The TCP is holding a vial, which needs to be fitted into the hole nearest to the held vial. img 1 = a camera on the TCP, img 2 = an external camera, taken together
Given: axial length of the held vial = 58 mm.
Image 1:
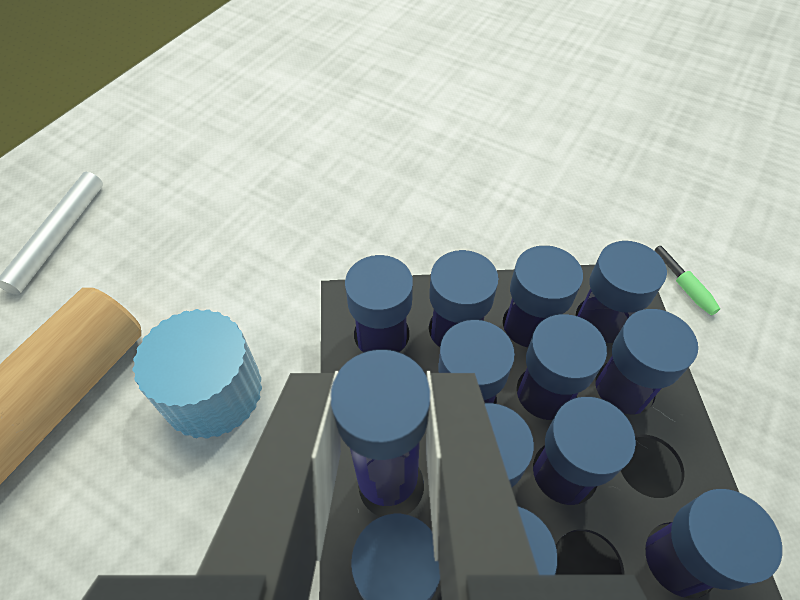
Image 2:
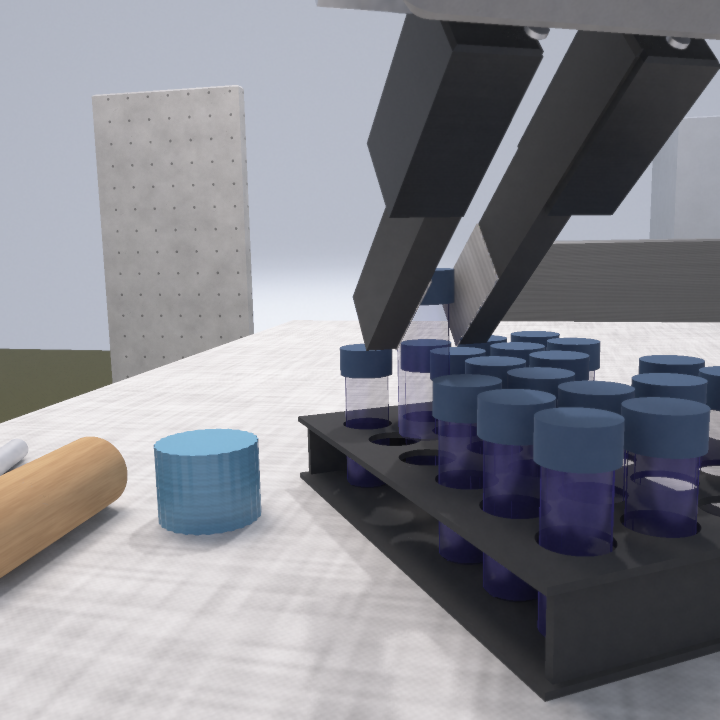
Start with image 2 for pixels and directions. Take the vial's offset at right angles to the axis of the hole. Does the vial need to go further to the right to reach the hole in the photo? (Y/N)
Y
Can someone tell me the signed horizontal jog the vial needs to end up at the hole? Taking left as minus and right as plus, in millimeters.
+1.0 mm
